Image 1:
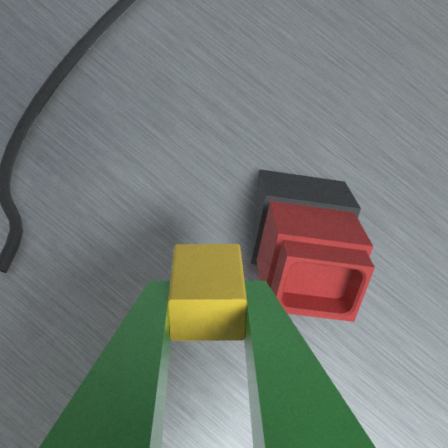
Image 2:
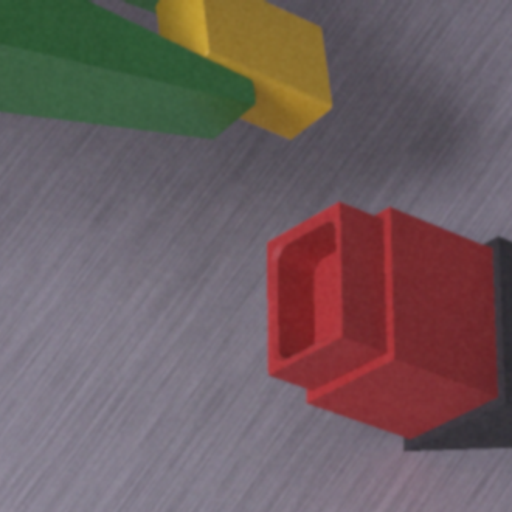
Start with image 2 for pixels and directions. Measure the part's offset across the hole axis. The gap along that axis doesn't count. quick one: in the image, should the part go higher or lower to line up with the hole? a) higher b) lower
b
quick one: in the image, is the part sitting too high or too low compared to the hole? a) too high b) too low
a
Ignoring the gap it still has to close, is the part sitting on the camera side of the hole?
No
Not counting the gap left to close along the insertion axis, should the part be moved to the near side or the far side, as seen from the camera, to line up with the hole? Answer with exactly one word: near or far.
near
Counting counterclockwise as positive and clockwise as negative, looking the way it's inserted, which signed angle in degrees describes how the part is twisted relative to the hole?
8°
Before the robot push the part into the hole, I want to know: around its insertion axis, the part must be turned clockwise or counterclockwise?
Clockwise
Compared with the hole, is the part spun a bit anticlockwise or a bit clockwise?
anticlockwise
